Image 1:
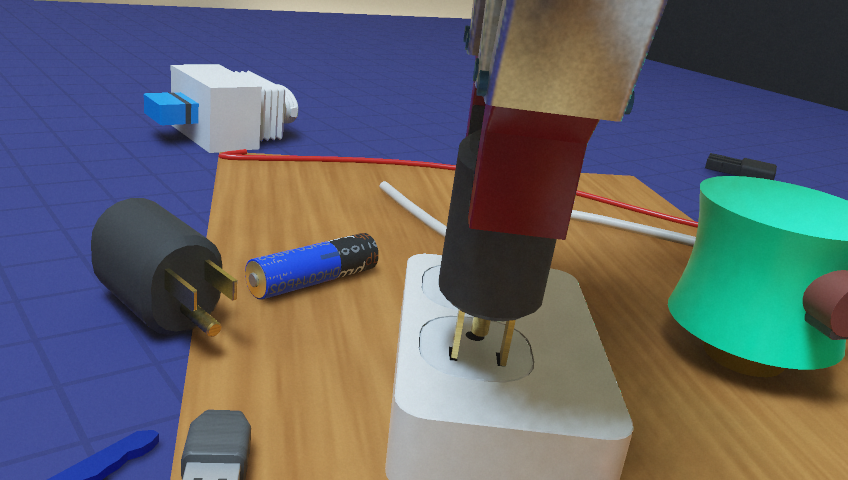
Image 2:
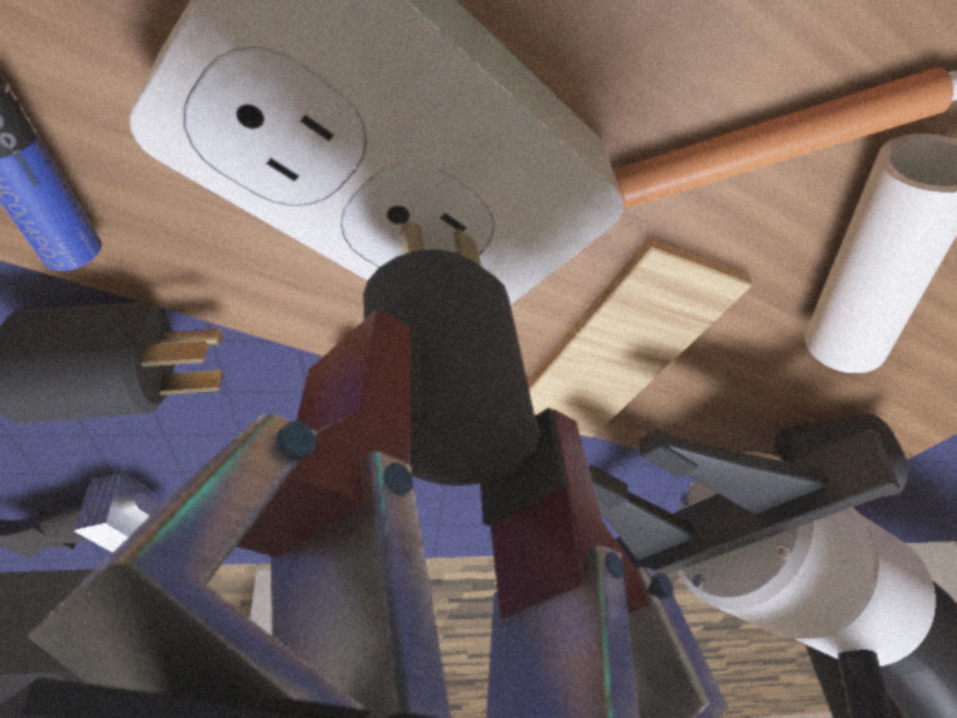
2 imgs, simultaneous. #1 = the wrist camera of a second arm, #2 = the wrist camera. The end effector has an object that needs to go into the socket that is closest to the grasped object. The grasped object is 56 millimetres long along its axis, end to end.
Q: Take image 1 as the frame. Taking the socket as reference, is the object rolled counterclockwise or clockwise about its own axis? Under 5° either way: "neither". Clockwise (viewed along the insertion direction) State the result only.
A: neither
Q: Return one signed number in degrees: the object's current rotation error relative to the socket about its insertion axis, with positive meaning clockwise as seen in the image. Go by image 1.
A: 3
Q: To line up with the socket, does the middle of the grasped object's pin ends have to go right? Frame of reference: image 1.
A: no
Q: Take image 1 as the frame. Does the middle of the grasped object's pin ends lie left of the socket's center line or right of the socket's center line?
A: right
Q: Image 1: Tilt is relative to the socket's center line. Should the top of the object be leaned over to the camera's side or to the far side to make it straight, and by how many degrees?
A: To the far side, 4 degrees.
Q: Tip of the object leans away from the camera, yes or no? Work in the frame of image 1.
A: Yes
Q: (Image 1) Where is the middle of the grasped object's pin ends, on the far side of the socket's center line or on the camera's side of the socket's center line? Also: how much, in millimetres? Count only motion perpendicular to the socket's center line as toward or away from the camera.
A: camera's side, 3.0 mm
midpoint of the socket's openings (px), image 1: (475, 346)
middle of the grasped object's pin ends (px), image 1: (479, 344)
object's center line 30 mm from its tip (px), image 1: (497, 245)
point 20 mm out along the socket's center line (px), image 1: (487, 280)
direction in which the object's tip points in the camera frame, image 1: [-0.13, 0.89, 0.45]
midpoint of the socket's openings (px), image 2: (418, 228)
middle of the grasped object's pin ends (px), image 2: (429, 241)
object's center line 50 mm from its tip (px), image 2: (454, 425)
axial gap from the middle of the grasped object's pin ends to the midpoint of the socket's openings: 2.4 mm
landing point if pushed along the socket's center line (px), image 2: (429, 234)
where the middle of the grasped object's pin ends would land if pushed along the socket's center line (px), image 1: (477, 352)
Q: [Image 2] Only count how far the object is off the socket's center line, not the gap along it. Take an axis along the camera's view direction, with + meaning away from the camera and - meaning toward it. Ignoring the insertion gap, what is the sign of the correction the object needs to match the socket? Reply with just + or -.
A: -
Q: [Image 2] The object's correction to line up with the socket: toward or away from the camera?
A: Toward
